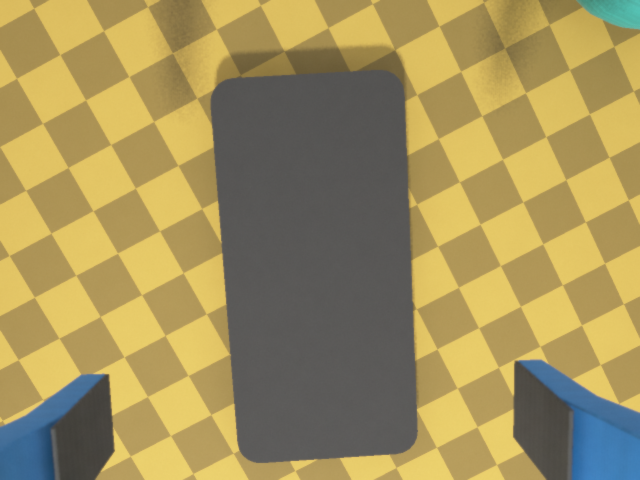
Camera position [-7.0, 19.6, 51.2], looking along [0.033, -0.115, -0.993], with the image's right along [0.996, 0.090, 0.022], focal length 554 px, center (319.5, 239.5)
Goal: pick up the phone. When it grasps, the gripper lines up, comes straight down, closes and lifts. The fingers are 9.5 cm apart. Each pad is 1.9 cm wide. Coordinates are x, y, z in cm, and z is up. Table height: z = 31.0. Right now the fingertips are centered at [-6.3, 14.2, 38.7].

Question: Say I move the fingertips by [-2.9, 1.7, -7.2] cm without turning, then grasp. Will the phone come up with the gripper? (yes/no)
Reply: no

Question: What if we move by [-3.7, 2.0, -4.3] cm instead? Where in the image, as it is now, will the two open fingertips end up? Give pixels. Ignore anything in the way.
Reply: [42, 279] and [352, 270]

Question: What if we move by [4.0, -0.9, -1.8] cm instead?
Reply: [281, 428] and [627, 416]

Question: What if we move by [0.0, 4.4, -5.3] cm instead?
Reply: [176, 212] and [470, 204]
